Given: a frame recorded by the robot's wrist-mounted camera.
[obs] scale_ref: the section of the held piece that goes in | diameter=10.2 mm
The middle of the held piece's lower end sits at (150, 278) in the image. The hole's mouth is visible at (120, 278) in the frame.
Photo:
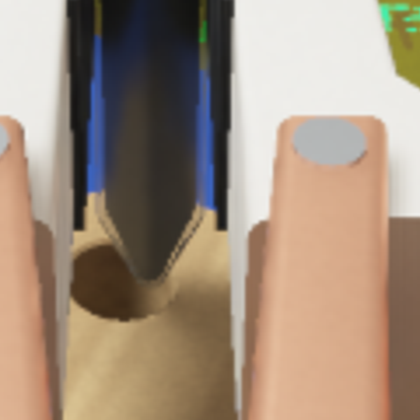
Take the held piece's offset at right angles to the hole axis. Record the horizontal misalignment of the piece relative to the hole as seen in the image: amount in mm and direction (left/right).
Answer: 2.9 mm right
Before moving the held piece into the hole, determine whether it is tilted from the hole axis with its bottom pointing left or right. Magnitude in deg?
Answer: 5° right
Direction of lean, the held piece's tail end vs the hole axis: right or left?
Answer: Left
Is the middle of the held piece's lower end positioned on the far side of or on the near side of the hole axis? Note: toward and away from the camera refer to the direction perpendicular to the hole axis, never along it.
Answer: Near side
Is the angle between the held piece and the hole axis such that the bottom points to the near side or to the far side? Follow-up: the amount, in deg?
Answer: 1° to the far side
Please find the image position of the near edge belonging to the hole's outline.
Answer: (115, 317)
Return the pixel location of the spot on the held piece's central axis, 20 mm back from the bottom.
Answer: (150, 119)
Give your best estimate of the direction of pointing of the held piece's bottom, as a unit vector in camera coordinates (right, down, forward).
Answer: [0.00, 0.84, 0.55]
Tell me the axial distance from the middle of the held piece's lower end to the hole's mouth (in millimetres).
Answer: 3.2
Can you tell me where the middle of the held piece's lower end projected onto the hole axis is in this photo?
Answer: (123, 254)
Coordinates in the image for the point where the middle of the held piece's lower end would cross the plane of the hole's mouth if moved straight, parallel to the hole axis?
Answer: (147, 302)
